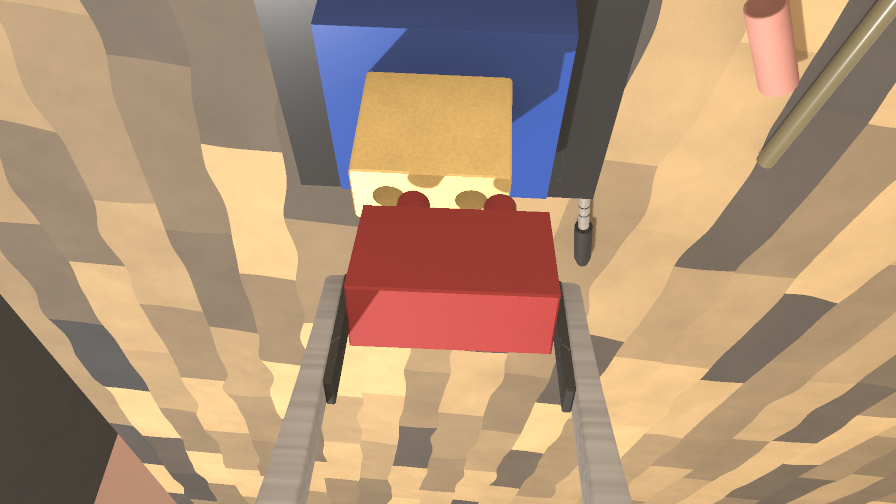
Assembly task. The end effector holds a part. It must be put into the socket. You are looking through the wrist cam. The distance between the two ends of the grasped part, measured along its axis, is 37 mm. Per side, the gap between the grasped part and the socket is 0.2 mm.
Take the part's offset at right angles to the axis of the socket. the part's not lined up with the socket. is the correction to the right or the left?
to the left
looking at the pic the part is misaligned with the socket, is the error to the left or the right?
to the right
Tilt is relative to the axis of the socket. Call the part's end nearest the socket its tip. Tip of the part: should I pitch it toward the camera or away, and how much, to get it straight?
Toward, 17°
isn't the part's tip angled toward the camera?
no
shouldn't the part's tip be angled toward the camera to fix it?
yes
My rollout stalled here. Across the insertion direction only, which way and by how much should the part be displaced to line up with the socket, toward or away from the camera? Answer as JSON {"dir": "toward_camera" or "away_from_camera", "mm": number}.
{"dir": "away_from_camera", "mm": 4}
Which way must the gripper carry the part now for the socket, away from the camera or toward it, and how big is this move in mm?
Away from the camera, 4 mm.
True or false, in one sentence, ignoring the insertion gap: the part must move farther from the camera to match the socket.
True, it must move farther from the camera.
